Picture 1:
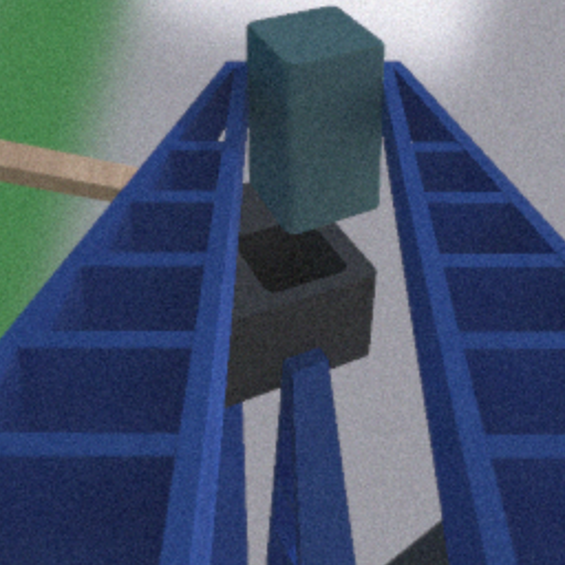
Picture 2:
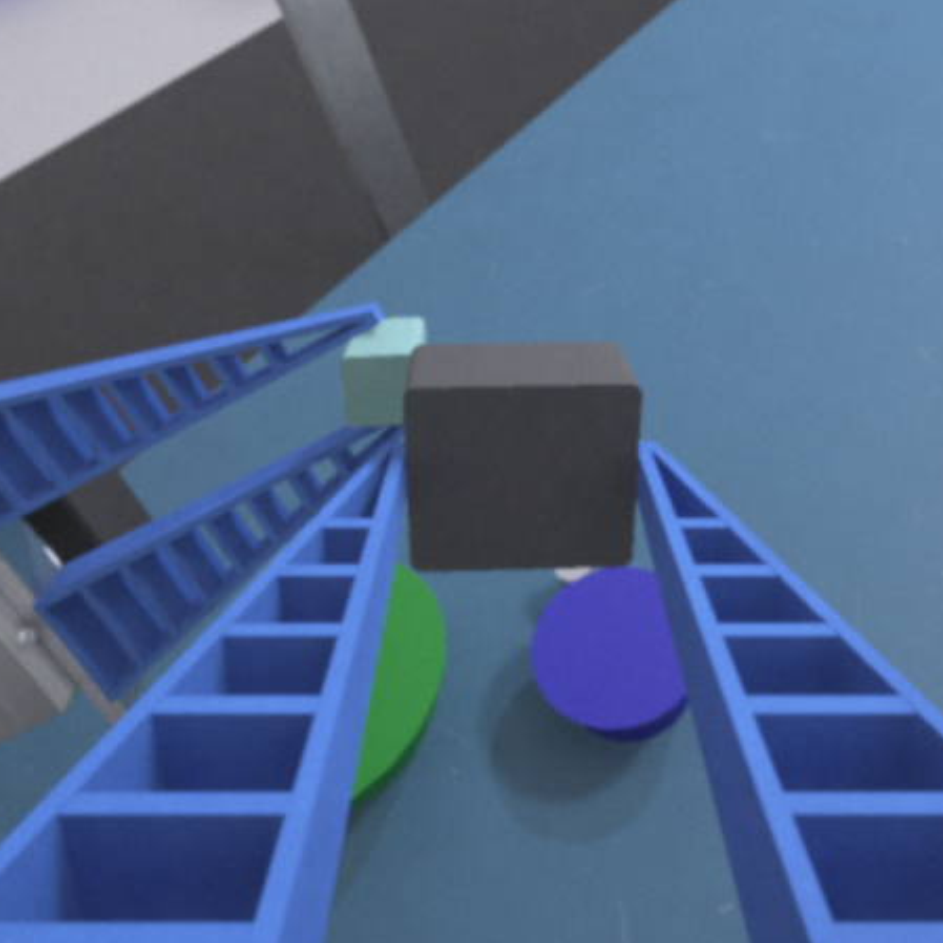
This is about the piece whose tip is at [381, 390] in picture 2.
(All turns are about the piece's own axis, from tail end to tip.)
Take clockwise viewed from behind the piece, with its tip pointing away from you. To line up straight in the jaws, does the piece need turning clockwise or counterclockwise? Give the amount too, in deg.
Clockwise, 25.8 degrees
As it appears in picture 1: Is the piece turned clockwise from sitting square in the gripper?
No
